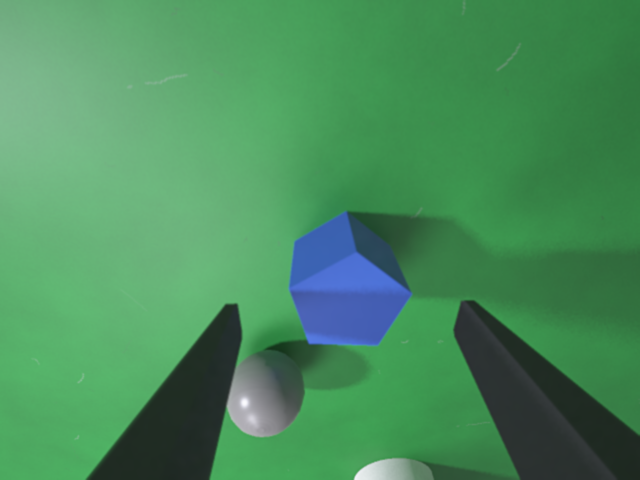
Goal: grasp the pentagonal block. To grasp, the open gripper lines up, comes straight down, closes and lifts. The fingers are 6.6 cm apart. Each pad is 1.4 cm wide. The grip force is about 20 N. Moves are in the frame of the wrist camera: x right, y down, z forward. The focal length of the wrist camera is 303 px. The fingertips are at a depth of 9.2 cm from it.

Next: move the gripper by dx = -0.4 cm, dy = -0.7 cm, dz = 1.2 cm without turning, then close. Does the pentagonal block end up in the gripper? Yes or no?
Yes
